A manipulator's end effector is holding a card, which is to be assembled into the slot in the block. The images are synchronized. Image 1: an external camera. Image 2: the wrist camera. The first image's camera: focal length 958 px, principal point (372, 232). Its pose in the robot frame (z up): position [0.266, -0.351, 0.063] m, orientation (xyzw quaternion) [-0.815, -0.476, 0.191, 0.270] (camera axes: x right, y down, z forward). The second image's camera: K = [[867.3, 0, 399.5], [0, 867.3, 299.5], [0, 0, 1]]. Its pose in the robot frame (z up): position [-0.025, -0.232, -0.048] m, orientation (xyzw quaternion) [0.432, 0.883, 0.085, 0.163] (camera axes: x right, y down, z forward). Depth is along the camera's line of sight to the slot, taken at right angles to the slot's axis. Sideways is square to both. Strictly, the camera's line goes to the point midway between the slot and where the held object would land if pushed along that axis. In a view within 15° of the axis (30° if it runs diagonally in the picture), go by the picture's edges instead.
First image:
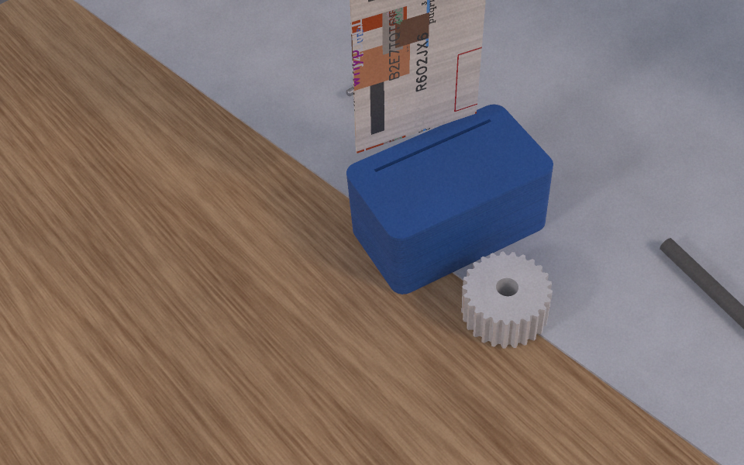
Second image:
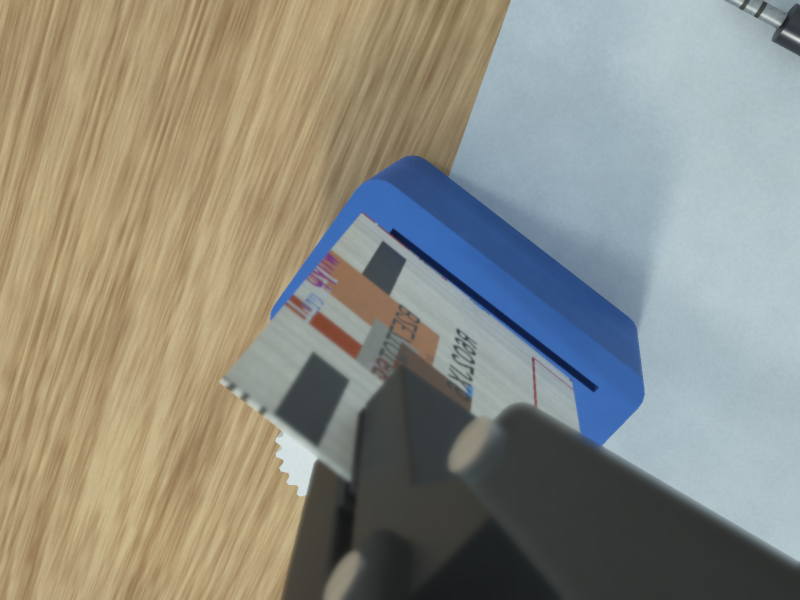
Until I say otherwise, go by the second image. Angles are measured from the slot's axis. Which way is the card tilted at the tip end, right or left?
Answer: Left
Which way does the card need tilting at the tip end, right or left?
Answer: Right
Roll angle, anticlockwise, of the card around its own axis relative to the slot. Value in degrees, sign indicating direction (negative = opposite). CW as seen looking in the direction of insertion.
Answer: -2
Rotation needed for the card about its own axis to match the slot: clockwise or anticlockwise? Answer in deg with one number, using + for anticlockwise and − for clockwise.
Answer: +2
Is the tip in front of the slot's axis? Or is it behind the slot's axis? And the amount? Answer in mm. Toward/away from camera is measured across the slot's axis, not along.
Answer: 3 mm in front
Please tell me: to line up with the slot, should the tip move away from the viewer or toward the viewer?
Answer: away
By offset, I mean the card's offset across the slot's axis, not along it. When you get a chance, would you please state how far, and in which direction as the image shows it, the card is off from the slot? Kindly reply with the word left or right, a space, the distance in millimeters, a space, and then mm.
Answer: left 6 mm
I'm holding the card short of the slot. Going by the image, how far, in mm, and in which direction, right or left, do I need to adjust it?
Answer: 6 mm, right
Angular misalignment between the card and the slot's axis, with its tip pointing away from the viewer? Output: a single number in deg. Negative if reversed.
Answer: +2
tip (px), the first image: (417, 132)
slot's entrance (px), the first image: (433, 145)
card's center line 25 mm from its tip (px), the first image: (418, 82)
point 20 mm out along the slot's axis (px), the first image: (433, 109)
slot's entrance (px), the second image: (493, 310)
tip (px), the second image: (467, 298)
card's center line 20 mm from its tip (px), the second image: (461, 331)
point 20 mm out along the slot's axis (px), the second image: (481, 342)
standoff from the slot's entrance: 9 mm
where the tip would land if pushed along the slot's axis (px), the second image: (473, 285)
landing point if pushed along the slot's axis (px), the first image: (417, 148)
